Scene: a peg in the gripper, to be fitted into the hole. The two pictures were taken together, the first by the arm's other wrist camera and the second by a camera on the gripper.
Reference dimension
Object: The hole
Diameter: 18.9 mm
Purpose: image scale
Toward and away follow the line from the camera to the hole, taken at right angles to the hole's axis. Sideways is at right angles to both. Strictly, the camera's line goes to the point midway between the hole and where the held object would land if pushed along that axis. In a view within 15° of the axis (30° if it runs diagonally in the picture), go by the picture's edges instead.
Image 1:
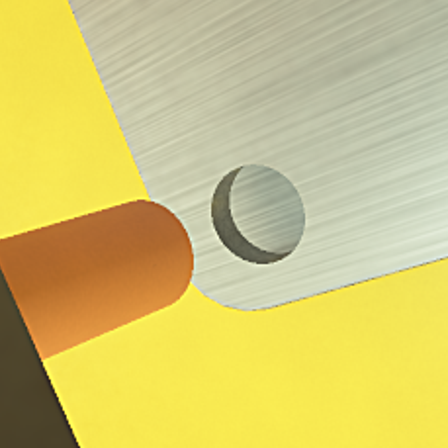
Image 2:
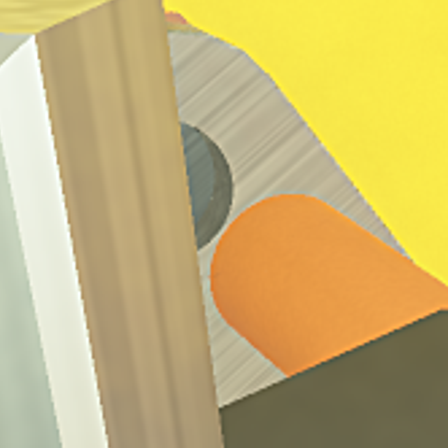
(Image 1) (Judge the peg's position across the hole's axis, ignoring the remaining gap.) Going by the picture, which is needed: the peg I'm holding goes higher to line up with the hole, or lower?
lower
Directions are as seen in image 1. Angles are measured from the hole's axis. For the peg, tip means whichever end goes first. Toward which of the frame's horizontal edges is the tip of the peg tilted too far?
Toward the bottom edge
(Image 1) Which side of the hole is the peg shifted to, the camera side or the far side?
The far side, 2 mm.
